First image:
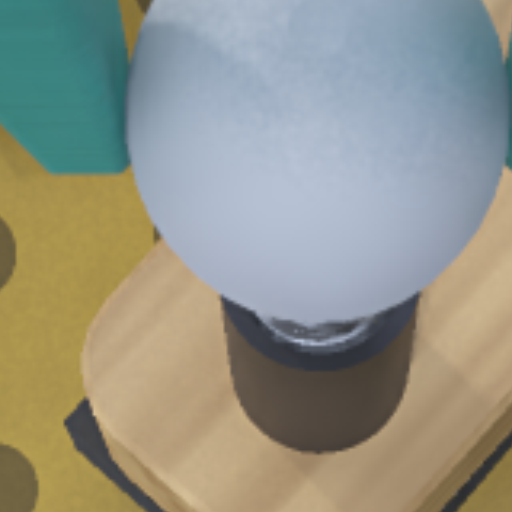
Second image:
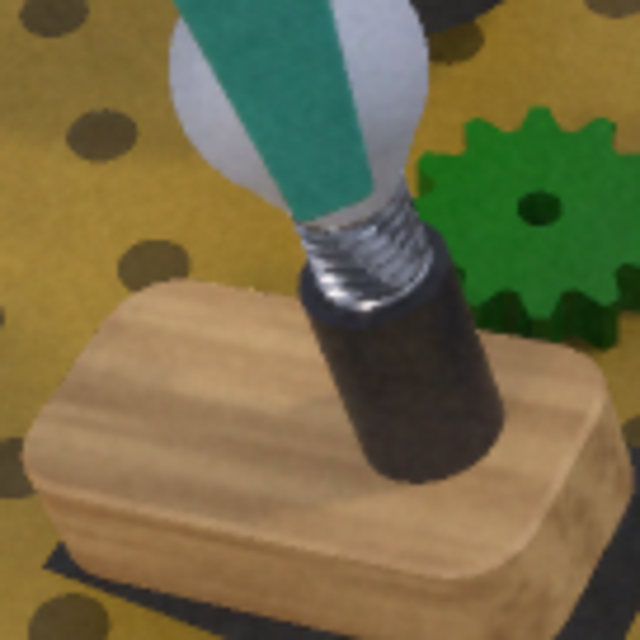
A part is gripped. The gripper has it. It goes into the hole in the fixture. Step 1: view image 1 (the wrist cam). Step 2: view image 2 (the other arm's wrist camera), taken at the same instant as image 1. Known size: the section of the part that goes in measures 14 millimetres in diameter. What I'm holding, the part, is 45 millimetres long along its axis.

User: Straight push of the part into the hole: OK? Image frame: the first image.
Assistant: Yes. It's lined up and straight, so slide it straight in.
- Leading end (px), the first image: (317, 272)
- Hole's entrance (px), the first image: (319, 268)
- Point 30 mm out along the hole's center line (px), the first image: (319, 121)
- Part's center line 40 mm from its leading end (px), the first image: (317, 61)
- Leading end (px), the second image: (376, 270)
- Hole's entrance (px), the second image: (373, 271)
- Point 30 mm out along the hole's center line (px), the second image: (299, 77)
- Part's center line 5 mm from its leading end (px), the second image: (364, 239)
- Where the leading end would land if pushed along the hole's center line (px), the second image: (376, 271)
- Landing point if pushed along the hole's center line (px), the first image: (317, 272)
